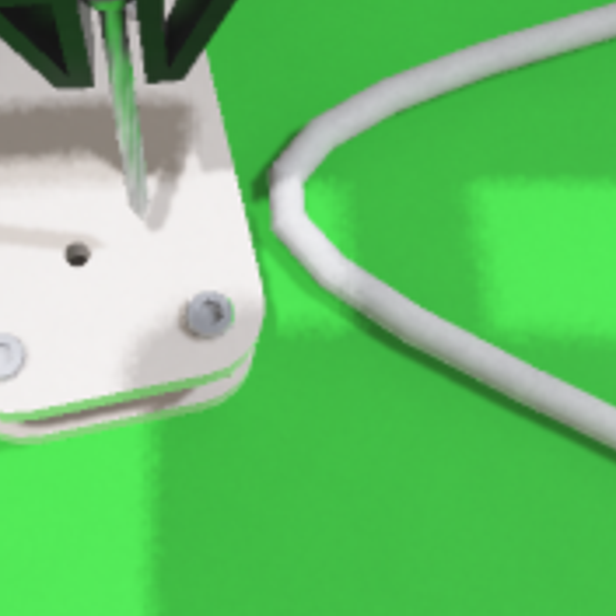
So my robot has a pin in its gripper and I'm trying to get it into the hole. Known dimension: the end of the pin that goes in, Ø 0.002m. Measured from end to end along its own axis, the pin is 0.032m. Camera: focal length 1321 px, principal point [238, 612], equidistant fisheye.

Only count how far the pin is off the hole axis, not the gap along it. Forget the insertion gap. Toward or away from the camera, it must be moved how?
Toward the camera
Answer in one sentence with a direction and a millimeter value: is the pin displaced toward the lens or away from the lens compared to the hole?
It is displaced 0.8 mm away from the lens.
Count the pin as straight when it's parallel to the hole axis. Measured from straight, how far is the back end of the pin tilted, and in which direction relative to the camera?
12°, away from the camera
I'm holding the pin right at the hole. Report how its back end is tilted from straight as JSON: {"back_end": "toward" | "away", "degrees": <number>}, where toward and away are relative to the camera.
{"back_end": "away", "degrees": 12}
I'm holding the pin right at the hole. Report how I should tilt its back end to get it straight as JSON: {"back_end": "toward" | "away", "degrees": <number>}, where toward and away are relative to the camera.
{"back_end": "toward", "degrees": 12}
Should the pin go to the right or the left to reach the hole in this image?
The left
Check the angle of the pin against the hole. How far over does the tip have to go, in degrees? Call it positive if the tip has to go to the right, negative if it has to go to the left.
-3°
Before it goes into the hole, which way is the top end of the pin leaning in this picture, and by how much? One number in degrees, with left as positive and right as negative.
3°
